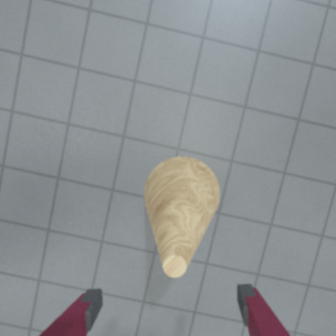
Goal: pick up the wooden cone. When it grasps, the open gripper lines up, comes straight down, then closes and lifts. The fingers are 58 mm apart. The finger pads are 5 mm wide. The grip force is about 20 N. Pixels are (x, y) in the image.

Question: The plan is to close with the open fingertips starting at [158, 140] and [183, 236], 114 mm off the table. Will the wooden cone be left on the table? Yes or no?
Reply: Yes
